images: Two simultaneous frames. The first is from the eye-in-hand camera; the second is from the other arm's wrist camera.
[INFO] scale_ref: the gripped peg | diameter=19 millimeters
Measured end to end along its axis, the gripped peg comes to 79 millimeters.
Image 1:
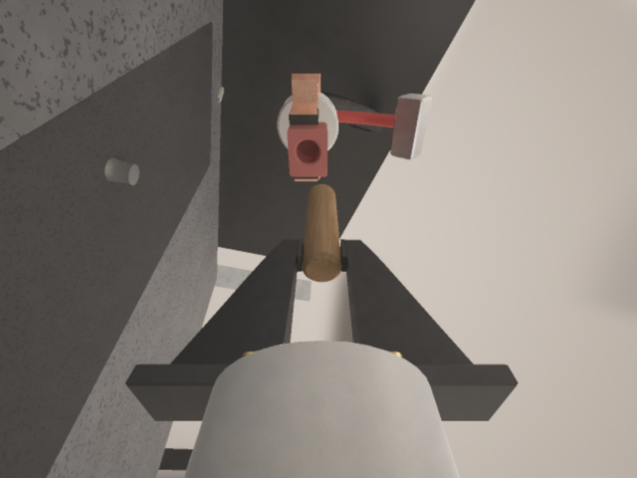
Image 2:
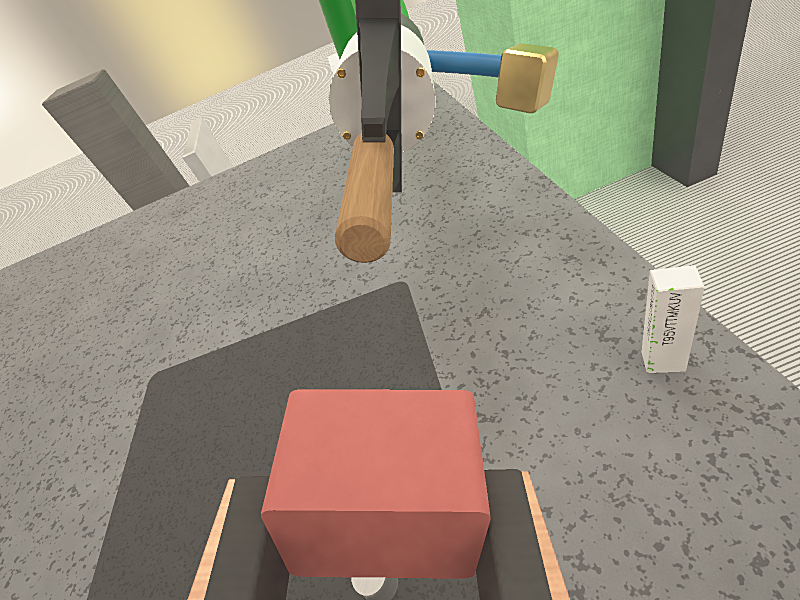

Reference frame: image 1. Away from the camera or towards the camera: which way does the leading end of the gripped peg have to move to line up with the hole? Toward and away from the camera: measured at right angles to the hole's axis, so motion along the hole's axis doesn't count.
Towards
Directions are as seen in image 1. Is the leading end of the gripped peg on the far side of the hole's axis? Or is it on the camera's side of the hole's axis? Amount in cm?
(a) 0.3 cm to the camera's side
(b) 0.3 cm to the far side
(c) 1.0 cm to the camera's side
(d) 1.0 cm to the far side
d
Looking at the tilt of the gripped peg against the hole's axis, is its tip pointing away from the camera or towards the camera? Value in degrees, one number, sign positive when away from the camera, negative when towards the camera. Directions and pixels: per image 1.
0
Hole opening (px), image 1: [307, 152]
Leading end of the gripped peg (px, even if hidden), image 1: [321, 195]
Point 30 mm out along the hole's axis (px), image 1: [306, 164]
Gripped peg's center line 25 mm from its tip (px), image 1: [321, 213]
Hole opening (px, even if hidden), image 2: [389, 433]
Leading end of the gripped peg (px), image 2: [362, 243]
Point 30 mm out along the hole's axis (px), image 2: [392, 343]
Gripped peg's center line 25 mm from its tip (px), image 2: [366, 206]
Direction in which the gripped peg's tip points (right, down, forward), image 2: [-0.01, 0.66, -0.75]
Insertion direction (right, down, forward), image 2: [-0.01, 0.66, -0.75]
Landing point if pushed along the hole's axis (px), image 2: [341, 403]
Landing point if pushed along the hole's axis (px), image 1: [321, 164]
